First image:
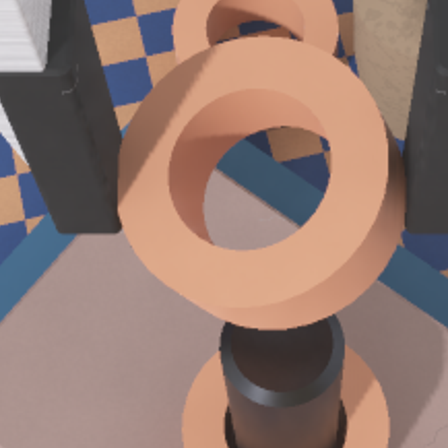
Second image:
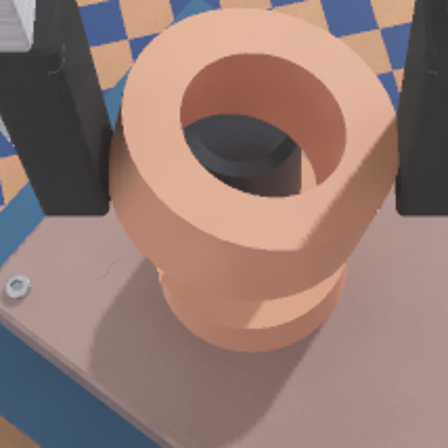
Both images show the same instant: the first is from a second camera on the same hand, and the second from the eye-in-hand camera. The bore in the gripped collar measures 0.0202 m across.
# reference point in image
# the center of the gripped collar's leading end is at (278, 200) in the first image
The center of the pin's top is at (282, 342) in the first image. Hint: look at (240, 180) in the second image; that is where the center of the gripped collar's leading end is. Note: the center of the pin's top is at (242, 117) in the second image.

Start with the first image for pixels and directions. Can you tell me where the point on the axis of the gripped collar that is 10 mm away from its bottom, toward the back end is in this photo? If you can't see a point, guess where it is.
(257, 177)
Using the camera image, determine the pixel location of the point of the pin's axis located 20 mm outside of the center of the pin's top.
(279, 291)
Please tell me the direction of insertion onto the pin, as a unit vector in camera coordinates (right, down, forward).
[0.00, 0.40, 0.92]
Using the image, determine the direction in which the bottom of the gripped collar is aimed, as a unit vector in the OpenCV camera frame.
[0.24, 0.27, 0.93]
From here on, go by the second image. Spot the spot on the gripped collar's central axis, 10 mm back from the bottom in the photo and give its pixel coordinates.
(257, 139)
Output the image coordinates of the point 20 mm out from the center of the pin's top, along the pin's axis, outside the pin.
(236, 46)
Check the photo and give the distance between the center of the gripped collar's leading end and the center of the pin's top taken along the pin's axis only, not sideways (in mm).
12.3
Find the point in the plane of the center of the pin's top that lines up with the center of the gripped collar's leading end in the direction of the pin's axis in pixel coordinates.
(243, 217)
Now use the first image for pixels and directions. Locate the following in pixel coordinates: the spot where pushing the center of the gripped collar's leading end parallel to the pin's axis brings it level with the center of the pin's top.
(279, 236)
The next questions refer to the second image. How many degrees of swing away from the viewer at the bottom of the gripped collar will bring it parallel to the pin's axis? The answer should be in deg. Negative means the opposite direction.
5.8
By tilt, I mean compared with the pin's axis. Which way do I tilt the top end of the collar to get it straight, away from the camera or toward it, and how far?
Toward the camera, 5.8 degrees
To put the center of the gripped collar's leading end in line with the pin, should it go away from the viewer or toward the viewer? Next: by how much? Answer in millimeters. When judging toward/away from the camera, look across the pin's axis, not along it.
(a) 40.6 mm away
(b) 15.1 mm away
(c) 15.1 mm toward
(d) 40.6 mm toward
b
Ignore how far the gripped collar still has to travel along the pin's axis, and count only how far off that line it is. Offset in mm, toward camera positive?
15.1 mm
